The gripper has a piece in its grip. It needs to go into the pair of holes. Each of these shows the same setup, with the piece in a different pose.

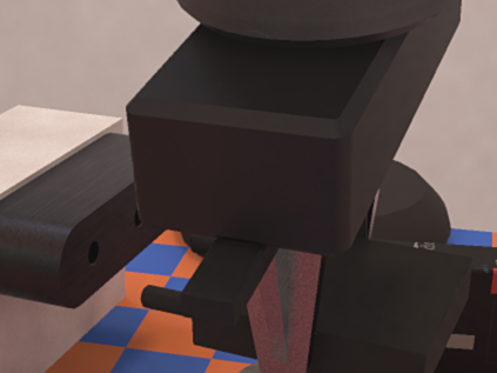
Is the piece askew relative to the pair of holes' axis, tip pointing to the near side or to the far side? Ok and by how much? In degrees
3° to the far side

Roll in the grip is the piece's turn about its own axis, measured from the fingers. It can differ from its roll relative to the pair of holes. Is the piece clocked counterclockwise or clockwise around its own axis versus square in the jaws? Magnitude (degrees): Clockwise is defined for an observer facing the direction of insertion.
5° clockwise

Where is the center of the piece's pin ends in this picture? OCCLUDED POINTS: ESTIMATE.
(170, 267)

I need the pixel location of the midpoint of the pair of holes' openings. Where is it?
(117, 233)

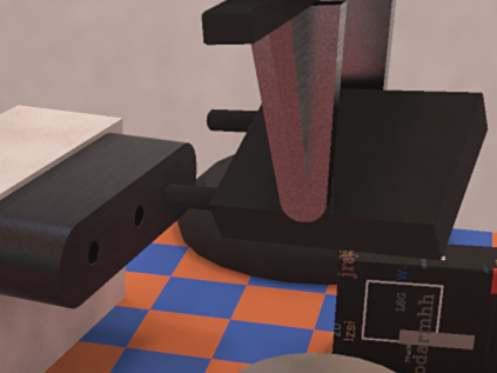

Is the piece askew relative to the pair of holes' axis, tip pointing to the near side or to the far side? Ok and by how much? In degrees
8° to the far side

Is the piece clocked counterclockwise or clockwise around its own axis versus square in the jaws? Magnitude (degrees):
27° counterclockwise

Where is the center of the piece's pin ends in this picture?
(190, 156)

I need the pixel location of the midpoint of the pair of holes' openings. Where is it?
(117, 233)

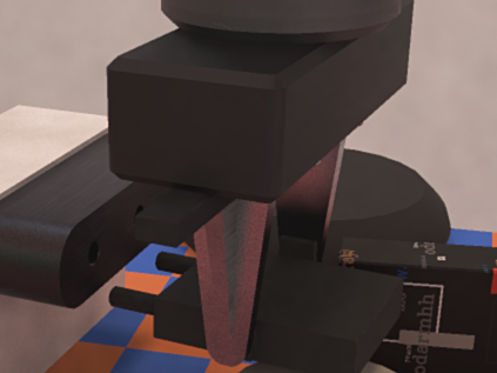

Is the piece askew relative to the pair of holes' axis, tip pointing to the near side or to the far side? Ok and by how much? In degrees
3° to the far side

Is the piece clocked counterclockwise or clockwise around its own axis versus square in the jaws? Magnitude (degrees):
2° clockwise

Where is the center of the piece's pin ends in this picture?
(136, 277)

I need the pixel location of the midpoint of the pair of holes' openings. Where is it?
(117, 233)

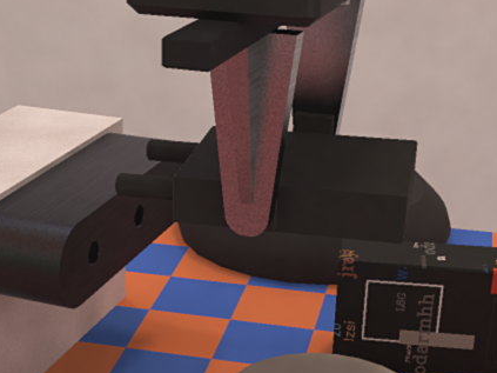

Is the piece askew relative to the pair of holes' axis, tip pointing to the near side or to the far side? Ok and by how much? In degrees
8° to the near side

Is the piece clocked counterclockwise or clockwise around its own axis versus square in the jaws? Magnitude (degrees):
0°

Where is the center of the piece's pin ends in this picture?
(133, 166)

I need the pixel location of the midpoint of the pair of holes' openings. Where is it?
(117, 233)

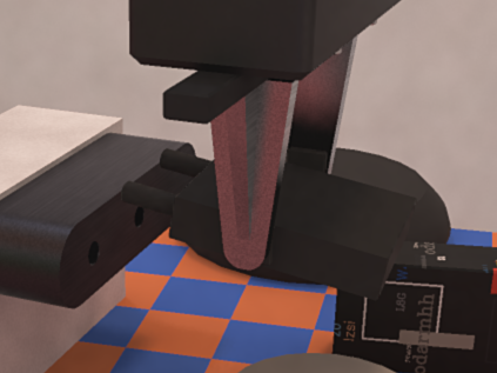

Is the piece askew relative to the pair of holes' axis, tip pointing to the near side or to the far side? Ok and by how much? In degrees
6° to the near side

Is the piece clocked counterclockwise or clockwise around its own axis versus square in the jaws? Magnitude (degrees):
0°

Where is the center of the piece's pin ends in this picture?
(144, 173)

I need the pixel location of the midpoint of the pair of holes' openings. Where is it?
(117, 233)
